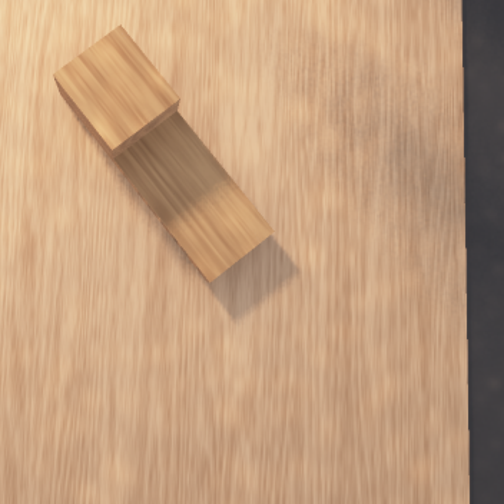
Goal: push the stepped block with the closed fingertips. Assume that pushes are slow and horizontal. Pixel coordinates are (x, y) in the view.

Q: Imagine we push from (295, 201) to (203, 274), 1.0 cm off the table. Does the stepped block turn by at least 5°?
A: Yes
